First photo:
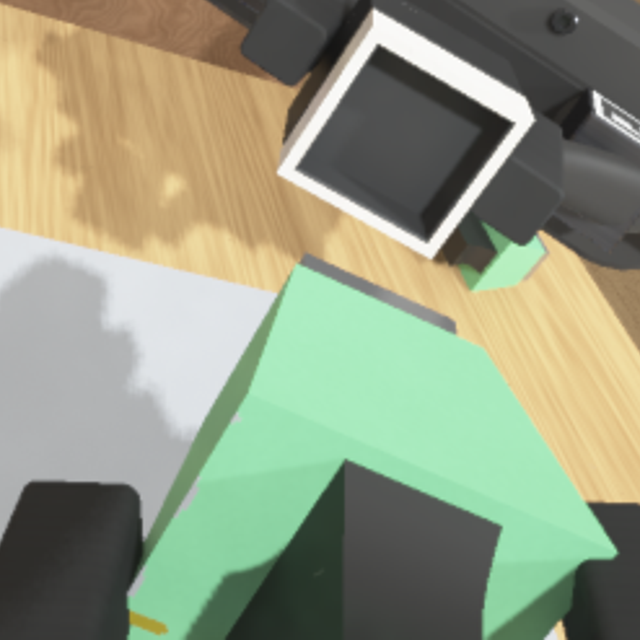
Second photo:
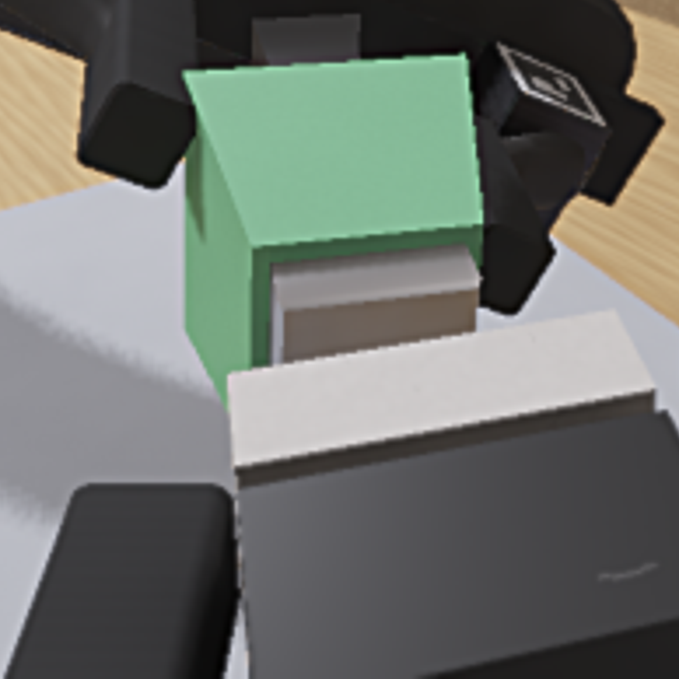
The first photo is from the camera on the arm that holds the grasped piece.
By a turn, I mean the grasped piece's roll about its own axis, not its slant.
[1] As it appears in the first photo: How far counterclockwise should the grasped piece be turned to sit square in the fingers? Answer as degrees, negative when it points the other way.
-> 27

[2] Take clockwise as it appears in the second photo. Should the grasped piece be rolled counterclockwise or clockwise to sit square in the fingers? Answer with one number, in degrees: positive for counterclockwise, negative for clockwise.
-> -27
